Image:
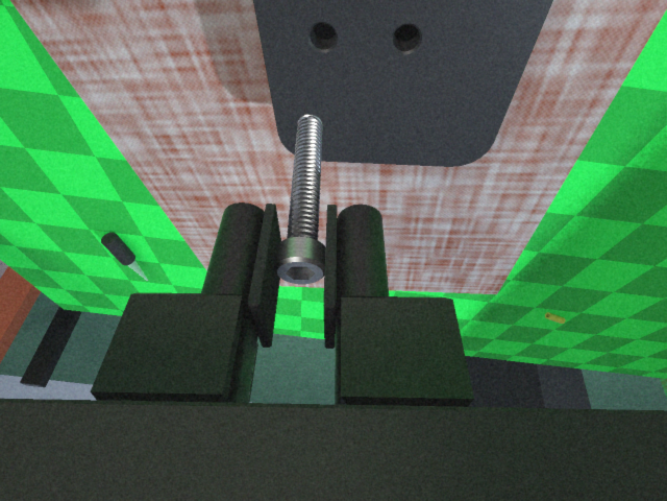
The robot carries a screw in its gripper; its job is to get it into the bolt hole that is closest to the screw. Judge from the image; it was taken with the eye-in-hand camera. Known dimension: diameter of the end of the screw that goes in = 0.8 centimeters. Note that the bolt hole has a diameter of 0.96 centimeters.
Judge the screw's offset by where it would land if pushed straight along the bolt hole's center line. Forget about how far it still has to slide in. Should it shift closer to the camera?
Yes
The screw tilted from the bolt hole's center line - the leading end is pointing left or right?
left
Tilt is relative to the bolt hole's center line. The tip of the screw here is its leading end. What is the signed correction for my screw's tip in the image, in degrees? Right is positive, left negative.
4°
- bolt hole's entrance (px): (322, 37)
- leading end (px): (310, 124)
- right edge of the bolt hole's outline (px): (335, 41)
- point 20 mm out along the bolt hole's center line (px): (316, 69)
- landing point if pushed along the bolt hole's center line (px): (324, 48)
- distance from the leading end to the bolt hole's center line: 3.9 mm
